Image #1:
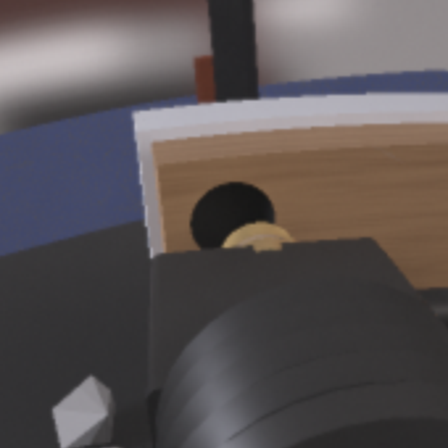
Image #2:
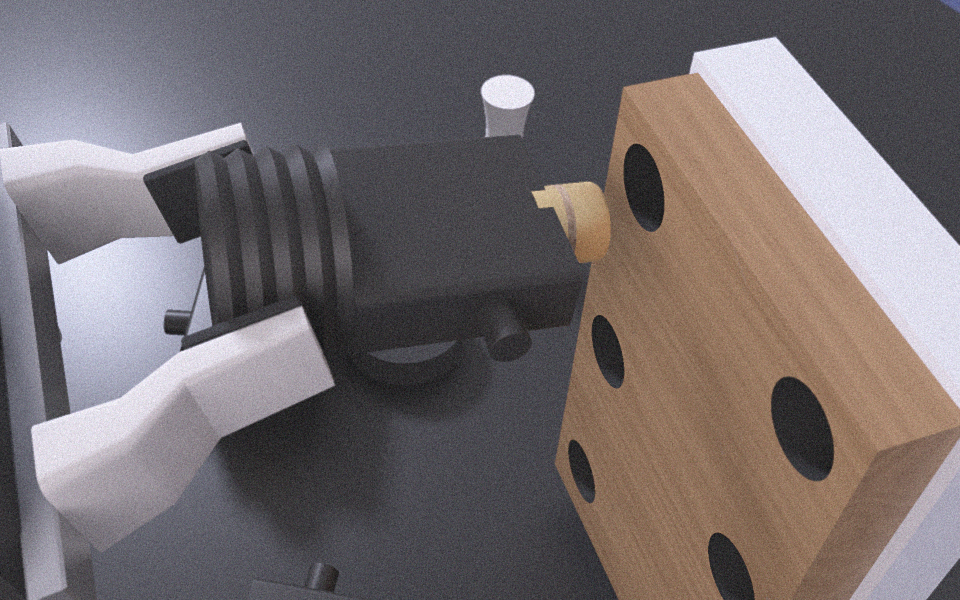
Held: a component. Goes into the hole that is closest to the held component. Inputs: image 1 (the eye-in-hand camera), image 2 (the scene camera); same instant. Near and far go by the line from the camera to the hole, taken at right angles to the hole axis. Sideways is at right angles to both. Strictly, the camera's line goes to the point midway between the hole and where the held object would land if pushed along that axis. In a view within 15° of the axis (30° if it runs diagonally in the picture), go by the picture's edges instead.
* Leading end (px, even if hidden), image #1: (258, 259)
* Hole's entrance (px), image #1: (233, 222)
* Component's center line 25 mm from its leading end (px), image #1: (280, 318)
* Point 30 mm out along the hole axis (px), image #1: (266, 293)
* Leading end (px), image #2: (595, 221)
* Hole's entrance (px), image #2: (643, 188)
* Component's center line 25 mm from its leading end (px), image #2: (476, 233)
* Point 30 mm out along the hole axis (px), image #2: (505, 218)
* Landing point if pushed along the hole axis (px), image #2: (646, 209)
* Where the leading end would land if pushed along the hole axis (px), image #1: (247, 235)

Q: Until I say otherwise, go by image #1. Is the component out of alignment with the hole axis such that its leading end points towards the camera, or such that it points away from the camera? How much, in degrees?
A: 6° away

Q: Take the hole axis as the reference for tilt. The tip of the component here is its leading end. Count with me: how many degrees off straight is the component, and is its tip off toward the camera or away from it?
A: 6 degrees, away from the camera.

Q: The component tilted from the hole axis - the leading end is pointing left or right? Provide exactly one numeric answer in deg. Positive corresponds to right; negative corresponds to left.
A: 2

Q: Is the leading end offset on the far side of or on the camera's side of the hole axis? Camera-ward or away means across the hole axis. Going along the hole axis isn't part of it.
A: Far side

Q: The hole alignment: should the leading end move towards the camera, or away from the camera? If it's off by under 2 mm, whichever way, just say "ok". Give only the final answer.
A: Towards
